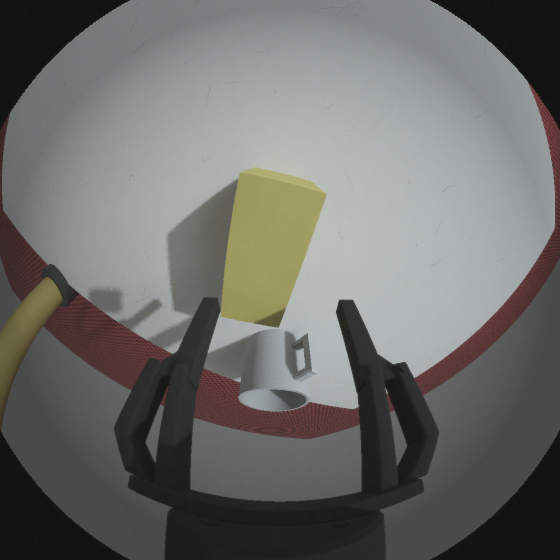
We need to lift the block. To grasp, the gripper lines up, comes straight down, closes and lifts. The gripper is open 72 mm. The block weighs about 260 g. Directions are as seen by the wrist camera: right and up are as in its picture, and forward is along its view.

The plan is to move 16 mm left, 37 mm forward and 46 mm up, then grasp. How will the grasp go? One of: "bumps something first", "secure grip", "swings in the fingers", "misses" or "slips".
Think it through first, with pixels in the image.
Open fingertips: [215, 241] and [304, 241]
Their height above the table: 21 mm
Way in: clear.
The fingers overlap it by 41 mm from their tips.
Width at the pads: 48 mm
Once gripped, the pads press on it about 10° from head-on.
Weight: about 260 g
Center of mass: [265, 244], 1 mm horizontally from the middle of where it's gripped
The pads can hold that.
Answer: secure grip

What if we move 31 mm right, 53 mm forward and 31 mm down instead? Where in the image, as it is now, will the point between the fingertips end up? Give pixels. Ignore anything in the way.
[313, 332]

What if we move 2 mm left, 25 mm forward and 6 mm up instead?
[276, 293]

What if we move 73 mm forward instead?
[278, 296]

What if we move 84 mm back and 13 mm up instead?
[273, 297]
